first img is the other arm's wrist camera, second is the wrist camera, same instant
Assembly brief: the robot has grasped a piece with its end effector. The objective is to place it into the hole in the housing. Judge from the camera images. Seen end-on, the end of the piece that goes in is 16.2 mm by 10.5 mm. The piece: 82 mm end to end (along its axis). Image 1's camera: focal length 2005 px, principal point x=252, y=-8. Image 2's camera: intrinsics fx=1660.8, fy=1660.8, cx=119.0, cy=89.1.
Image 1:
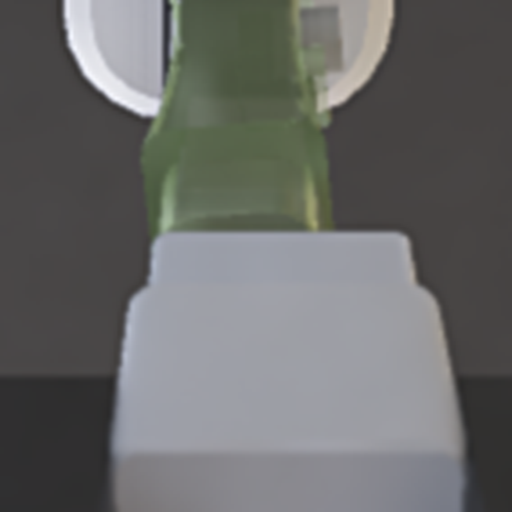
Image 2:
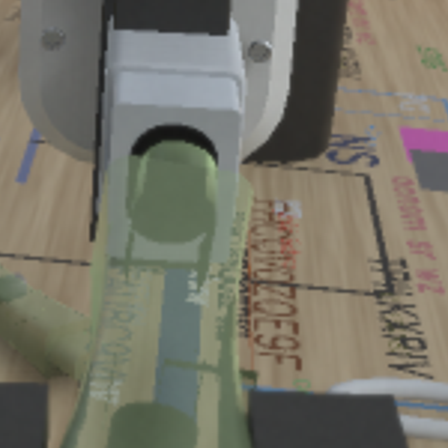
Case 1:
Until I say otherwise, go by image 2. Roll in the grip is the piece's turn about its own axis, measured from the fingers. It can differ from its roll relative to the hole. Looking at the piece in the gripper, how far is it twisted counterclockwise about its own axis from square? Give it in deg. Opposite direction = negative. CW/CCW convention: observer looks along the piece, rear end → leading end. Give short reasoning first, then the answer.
Across its leading end, its midline runs from x=137, y=189 to x=210, y=201
Square in the fingers, that would run from x=136, y=193 to x=211, y=197
So it's rolled about 7° clockwise
So: -7
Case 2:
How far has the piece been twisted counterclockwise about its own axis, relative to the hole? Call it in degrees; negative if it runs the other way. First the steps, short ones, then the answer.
Across its leading end, its midline runs from x=137, y=189 to x=210, y=201
Matched to the hole, that would run from x=136, y=192 to x=211, y=198
So it's rolled about 5° clockwise
So: -5
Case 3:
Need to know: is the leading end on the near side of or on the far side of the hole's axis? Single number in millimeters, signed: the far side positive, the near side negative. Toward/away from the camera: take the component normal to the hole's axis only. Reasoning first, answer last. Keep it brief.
Image 2: leading end at x=173, y=195, hole at x=171, y=184
Image 1: leading end at x=238, y=259, hole at x=281, y=321
Let g be the gap along the axis, d the offset away from image 2's camera, and s the offset to the right in image 2
s ≈ 0.2 mm
In image 2 it looks 1.5 mm out along the axis: 0.39 g + 0.92 d = 1.5
In image 1 it looks 6.3 mm out along the axis: 0.44 g - 0.11 d - 0.89 s = 6.3
Solving: g = 13.7 mm, d = -4.2 mm
So: -4.2
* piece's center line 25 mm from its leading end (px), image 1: x=239, y=157
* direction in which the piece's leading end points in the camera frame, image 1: [0.00, 0.33, -0.94]
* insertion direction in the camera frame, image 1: [0.00, 0.29, -0.96]
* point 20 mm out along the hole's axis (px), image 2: x=173, y=243
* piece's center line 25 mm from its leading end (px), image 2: x=167, y=276
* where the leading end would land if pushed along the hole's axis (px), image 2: x=172, y=157
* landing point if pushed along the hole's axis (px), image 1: x=237, y=320
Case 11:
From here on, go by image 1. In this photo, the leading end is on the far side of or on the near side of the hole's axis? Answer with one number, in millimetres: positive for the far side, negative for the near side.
-0.2
